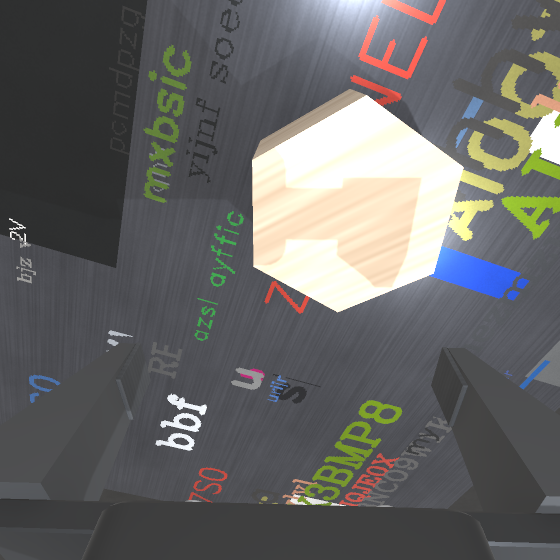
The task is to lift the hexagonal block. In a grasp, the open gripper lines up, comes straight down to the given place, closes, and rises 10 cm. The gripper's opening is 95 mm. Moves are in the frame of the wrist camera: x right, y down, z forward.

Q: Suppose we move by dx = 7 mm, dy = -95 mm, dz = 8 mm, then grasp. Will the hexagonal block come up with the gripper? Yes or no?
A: No

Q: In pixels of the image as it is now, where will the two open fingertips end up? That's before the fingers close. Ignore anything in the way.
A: (175, 86) and (447, 85)

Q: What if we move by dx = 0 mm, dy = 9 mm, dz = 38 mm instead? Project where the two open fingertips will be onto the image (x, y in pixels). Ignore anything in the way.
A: (178, 362) and (397, 366)

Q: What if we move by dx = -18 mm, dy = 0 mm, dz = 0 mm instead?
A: (92, 361) and (380, 366)
